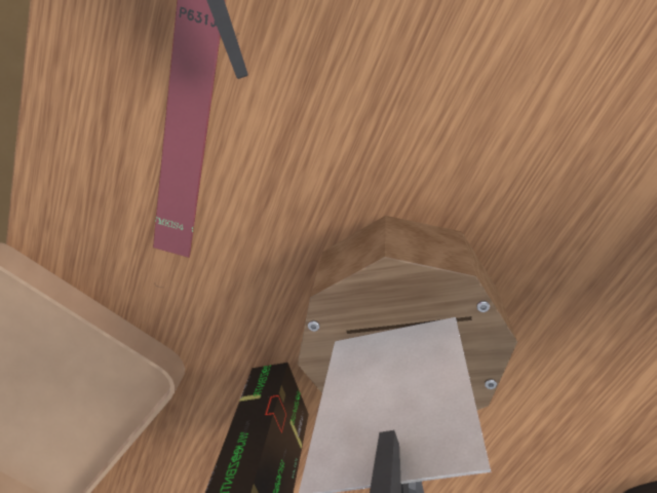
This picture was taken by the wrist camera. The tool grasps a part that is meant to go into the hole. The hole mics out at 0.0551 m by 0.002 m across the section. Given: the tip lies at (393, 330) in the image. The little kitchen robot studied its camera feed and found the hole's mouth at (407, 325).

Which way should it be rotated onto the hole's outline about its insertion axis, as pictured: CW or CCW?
CW

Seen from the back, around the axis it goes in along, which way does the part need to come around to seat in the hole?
Clockwise

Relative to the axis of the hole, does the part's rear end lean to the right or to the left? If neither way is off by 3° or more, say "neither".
neither

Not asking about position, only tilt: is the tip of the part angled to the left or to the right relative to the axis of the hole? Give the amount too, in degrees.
1° right

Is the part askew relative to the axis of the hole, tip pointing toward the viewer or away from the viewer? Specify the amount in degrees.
7° away

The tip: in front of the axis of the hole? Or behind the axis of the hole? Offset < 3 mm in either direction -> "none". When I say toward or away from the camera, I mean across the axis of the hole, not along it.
none

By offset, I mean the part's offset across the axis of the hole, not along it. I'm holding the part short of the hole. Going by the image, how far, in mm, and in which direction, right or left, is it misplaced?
6 mm, left

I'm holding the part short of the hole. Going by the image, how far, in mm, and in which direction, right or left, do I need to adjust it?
6 mm, right
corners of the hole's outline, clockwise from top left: (346, 330), (470, 316), (471, 320), (347, 333)
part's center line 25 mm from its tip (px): (393, 361)
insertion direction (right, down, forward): [0.11, -0.44, 0.89]
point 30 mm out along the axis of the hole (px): (410, 370)
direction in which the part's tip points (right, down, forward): [0.14, -0.33, 0.93]
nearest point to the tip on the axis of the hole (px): (407, 329)
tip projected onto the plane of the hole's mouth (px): (393, 326)
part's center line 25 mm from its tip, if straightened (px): (394, 367)
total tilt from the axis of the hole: 7°
